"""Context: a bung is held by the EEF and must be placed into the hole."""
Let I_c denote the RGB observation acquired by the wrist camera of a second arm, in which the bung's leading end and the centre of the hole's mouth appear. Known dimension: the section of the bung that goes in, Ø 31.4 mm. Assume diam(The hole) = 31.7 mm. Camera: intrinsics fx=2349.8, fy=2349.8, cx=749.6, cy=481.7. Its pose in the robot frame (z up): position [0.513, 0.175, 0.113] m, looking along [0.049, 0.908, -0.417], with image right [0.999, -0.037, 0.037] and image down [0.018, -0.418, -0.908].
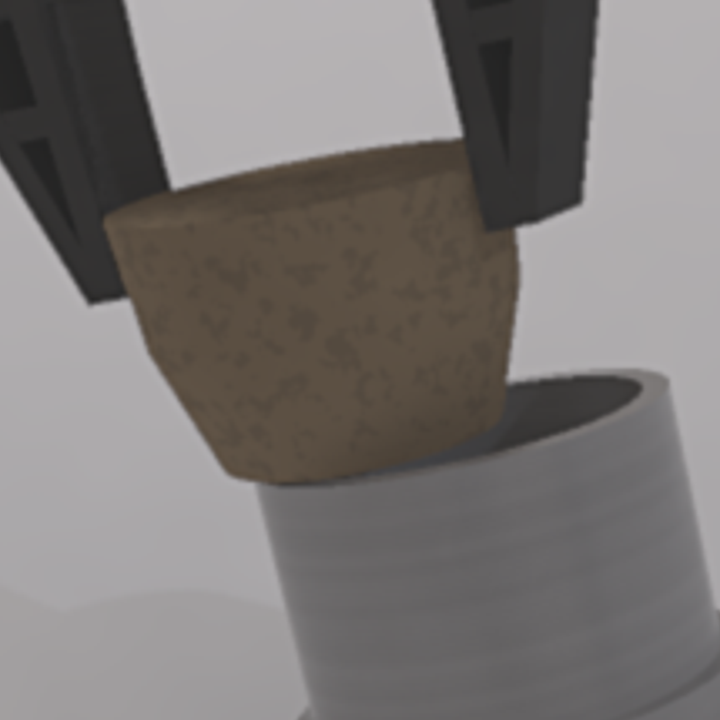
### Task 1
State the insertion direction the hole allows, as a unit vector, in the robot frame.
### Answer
[0.22, -0.20, -0.96]

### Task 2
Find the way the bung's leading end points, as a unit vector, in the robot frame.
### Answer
[0.20, -0.16, -0.97]

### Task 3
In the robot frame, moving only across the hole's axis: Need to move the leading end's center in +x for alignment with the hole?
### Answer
Yes

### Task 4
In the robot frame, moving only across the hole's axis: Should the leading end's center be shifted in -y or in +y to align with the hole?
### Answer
+y

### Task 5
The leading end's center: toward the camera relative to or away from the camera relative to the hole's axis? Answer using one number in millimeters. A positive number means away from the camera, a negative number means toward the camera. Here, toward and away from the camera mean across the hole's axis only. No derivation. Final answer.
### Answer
-1

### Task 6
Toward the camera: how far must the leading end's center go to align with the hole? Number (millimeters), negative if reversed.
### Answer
-1
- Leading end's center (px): (364,438)
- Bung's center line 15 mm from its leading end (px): (326,266)
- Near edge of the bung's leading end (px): (368,471)

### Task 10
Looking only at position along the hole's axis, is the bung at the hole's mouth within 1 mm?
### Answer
Yes
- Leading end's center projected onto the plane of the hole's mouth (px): (366,447)
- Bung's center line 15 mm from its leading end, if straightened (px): (323,265)
